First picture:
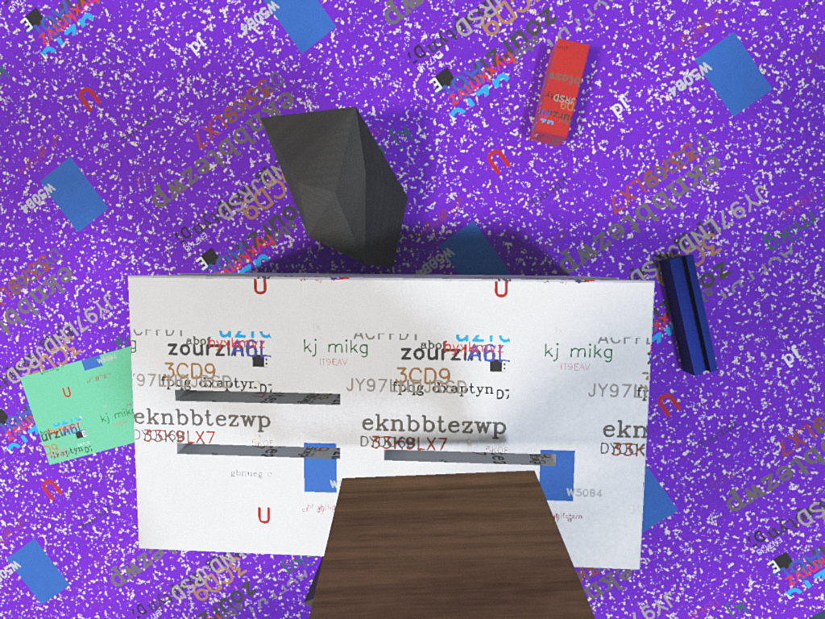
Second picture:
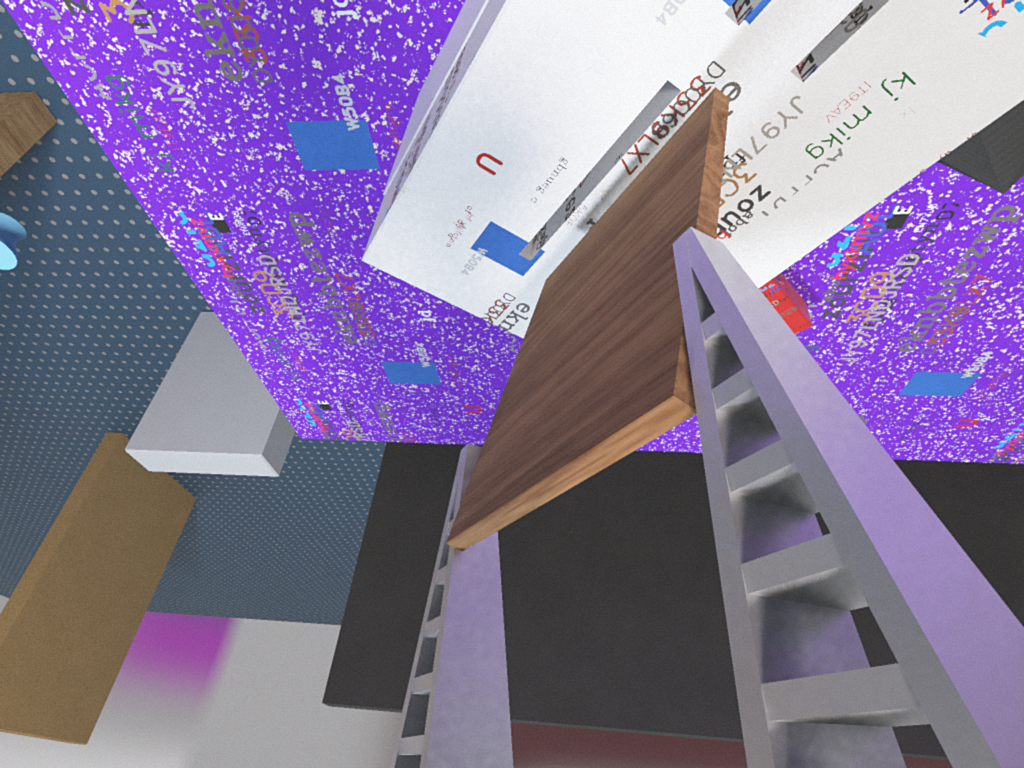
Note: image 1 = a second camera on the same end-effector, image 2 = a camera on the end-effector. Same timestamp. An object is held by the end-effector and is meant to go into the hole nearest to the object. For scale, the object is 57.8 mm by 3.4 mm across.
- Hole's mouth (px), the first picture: (468, 457)
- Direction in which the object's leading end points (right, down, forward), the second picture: [0.27, -0.74, 0.62]
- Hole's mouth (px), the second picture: (588, 183)
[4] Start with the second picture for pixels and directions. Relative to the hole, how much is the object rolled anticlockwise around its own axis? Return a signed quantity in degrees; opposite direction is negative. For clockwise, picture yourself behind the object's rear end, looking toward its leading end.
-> 3.0
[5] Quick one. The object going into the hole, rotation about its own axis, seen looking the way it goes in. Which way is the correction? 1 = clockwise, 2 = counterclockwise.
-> 1
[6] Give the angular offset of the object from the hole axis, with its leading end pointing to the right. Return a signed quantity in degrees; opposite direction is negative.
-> 10.4
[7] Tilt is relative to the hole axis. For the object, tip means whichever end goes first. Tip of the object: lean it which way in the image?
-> Left
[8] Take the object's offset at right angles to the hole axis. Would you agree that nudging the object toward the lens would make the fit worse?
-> Yes
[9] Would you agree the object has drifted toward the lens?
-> Yes
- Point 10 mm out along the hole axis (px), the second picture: (588, 208)
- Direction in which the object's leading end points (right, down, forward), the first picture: [0.00, -0.27, 0.96]
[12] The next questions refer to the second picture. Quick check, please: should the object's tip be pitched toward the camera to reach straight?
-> Yes
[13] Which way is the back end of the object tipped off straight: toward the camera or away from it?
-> The back end is tipped toward the camera.
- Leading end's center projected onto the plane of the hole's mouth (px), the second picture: (619, 153)
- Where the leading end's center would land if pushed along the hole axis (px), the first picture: (438, 453)
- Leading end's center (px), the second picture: (622, 204)
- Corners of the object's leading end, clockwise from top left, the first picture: (342, 477), (534, 469), (534, 479), (343, 487)
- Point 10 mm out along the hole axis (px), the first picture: (470, 469)
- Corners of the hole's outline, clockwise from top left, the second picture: (667, 79), (681, 90), (530, 260), (518, 254)
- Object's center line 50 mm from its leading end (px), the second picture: (574, 372)
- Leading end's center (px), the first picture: (438, 478)
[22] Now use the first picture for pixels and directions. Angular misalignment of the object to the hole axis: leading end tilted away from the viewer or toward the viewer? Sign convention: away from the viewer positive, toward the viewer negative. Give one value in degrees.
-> -11.3
